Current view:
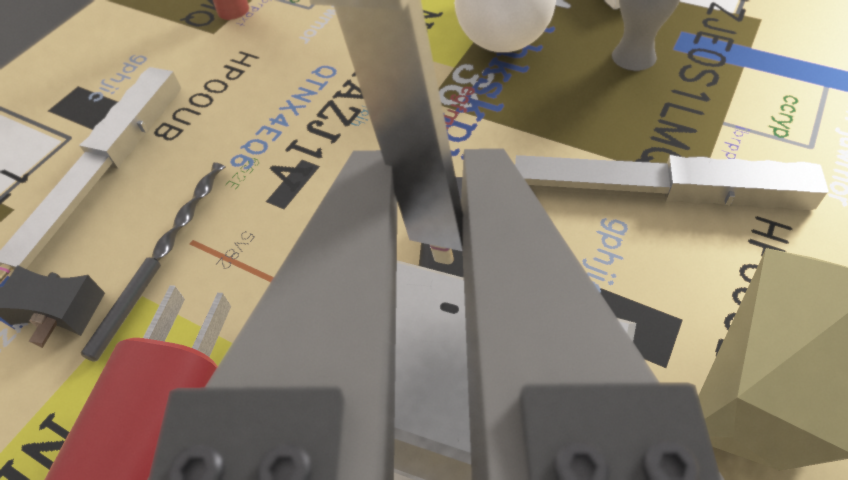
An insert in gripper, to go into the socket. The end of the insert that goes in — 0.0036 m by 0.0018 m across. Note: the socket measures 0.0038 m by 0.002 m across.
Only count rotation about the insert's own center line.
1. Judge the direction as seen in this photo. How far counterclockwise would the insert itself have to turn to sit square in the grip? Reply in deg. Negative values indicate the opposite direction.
22
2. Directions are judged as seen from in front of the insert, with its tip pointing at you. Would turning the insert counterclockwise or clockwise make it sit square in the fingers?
Clockwise
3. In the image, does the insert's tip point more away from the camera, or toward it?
Away
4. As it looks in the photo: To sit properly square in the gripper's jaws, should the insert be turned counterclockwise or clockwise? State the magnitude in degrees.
Counterclockwise, 22°
